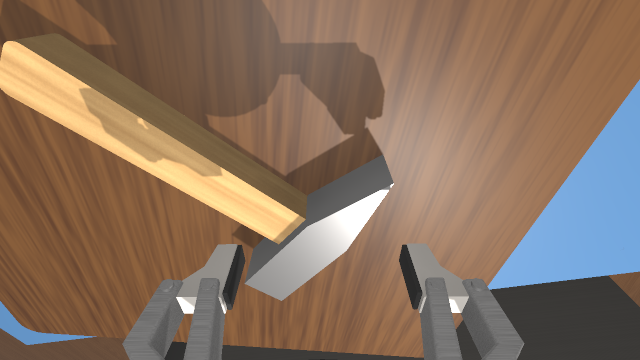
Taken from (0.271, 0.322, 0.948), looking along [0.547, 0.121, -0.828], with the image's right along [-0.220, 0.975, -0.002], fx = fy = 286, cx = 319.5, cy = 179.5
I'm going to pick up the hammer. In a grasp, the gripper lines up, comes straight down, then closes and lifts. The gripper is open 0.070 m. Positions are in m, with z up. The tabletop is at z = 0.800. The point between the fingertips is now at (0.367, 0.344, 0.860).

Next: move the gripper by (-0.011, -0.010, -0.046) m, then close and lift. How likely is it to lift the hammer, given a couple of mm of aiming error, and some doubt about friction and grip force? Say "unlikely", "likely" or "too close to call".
unlikely
